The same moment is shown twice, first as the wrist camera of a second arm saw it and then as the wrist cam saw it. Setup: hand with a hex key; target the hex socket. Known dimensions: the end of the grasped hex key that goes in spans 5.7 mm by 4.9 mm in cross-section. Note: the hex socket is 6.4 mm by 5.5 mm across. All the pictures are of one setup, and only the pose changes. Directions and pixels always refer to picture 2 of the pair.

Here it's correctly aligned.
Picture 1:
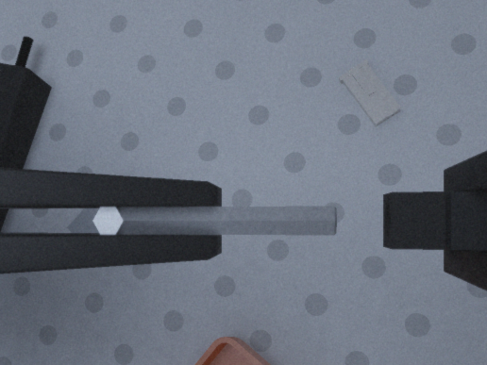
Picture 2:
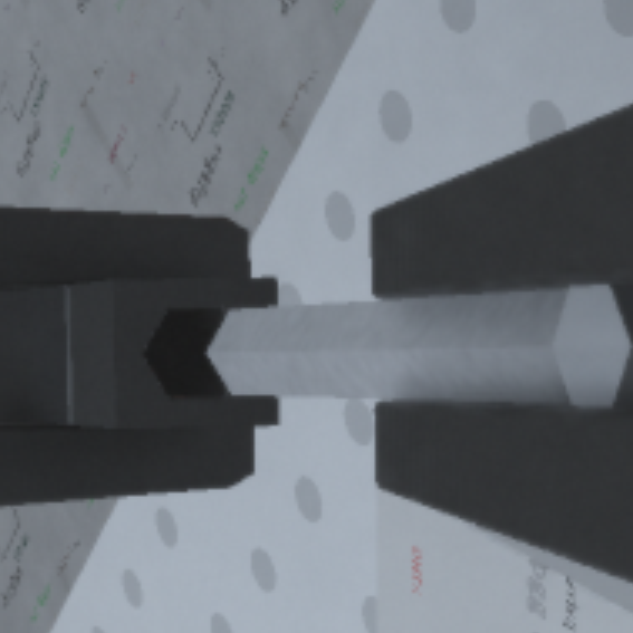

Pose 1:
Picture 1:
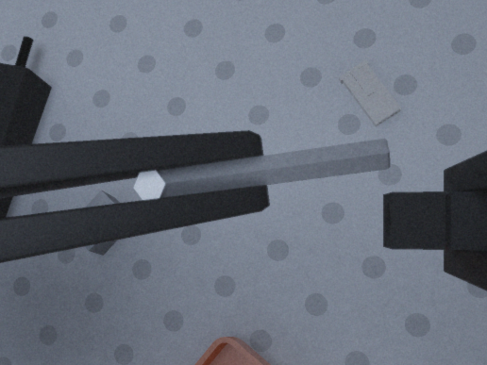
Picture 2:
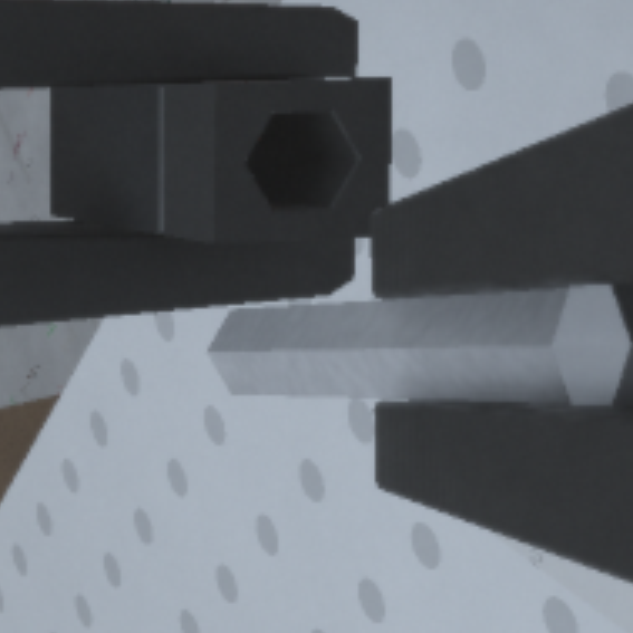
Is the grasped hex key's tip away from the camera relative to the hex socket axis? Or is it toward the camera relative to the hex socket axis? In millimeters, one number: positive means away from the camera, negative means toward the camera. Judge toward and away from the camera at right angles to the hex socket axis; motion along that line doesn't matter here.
-1
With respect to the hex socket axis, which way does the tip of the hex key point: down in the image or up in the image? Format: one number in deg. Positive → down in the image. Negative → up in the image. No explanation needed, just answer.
6.9
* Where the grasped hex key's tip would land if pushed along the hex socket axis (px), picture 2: (250, 351)
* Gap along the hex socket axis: 0 mm

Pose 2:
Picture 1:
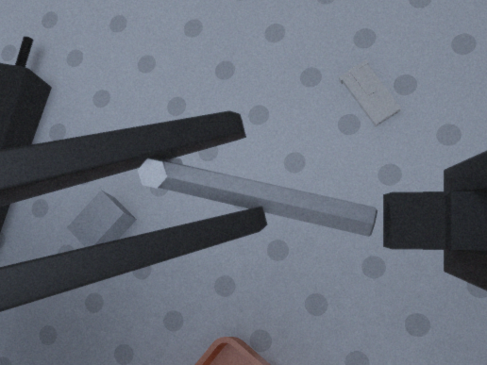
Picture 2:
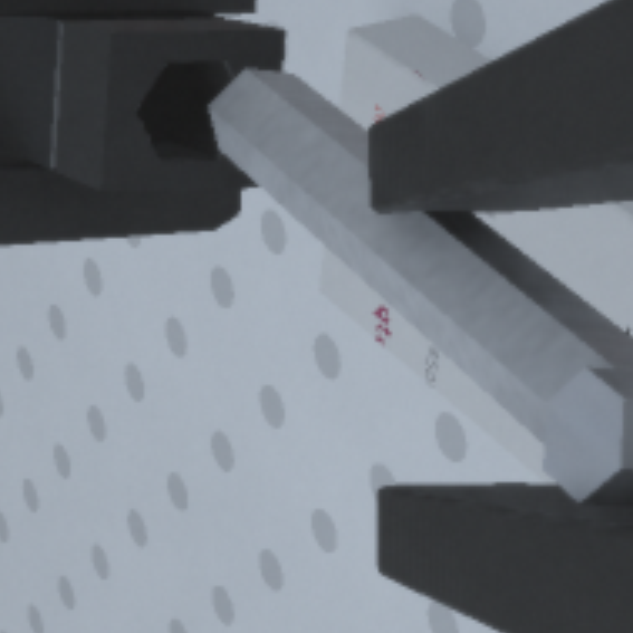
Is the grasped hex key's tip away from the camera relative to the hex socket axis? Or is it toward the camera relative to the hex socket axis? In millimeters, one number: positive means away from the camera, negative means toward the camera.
3
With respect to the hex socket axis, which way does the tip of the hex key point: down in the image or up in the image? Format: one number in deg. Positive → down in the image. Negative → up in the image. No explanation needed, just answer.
-12.6
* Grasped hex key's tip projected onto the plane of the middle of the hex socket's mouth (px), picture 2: (240, 105)
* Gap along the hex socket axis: 2 mm

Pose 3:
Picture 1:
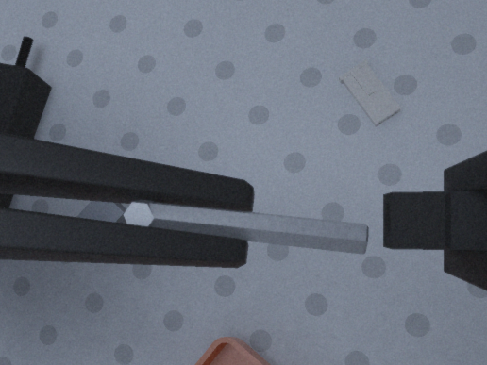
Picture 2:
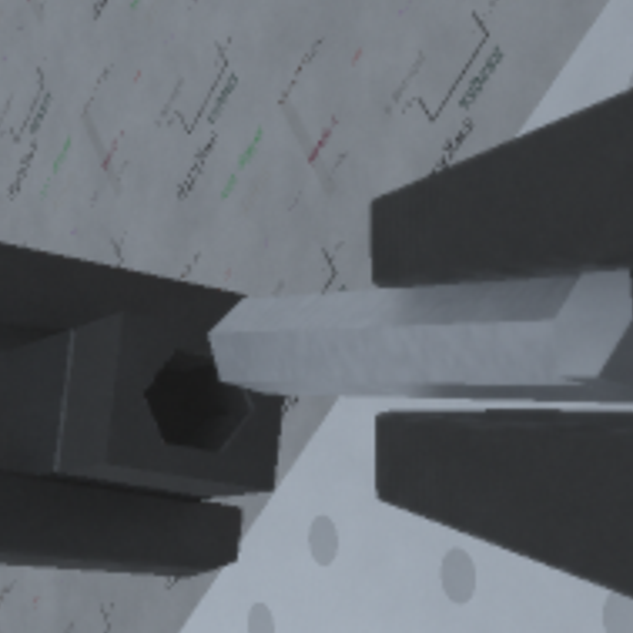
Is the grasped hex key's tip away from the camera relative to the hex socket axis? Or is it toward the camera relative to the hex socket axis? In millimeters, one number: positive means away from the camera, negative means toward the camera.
3
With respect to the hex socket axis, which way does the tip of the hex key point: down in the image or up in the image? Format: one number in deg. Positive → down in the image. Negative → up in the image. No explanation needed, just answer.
-5.6
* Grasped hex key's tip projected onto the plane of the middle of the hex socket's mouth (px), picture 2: (229, 352)
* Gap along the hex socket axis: 3 mm
